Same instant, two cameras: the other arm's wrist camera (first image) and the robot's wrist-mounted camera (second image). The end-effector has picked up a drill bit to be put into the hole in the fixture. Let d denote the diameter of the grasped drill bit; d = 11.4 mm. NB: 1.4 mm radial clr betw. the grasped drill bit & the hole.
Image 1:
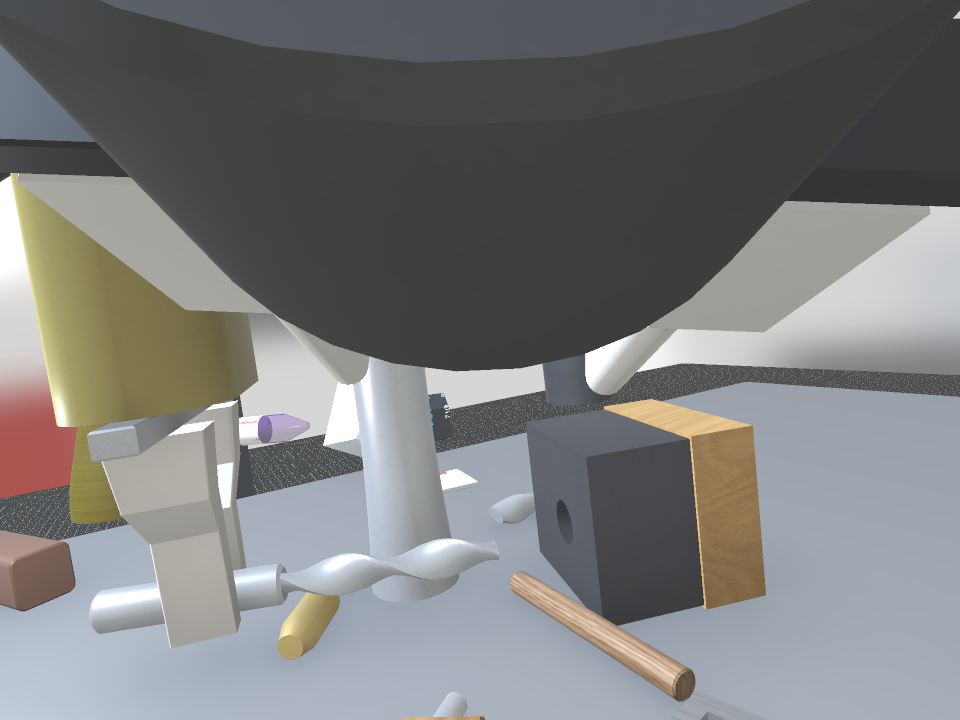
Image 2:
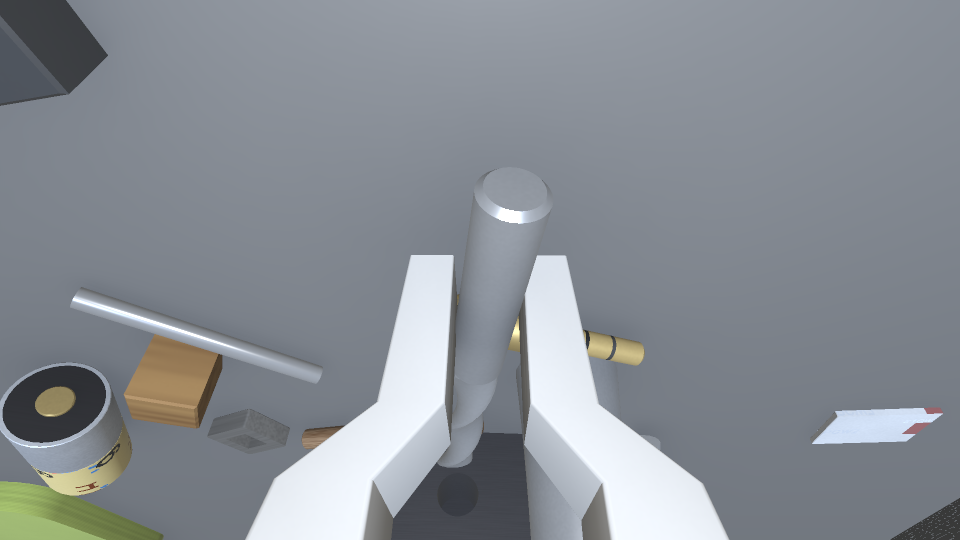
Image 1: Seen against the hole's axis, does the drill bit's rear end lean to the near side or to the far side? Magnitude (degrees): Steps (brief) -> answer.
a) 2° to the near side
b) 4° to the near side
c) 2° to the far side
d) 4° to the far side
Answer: If it were straight, the drill bit would be seen about 80° from end-on
It's seen about 84° from end-on
Its rear end leans 84 - 80 = 4° to the far side, so its leading end points to the near side
Final answer: d
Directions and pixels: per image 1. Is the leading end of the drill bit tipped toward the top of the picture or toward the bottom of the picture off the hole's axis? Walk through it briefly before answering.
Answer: Leading end at [496, 550]
50 mm back along its center line: [327, 576]
If it were straight, that would be at [326, 584]
The difference has a component of 7.5 px toward the top of the picture
At about 3.65 px/mm, that's 7.5 / 3.65 = 2.1 mm
Its rear end leans asin(2.1 / 50) = 2° that way, so its leading end points toward the bottom of the picture
Final answer: down
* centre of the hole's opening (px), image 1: [564, 522]
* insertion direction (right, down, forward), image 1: [0.97, -0.13, 0.20]
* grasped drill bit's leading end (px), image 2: [454, 459]
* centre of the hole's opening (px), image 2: [457, 494]
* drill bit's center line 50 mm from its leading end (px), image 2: [470, 388]
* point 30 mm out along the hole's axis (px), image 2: [457, 464]
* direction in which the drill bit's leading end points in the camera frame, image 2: [-0.11, 0.63, 0.77]
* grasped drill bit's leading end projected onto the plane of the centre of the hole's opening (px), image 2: [454, 482]
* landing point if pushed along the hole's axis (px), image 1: [567, 535]
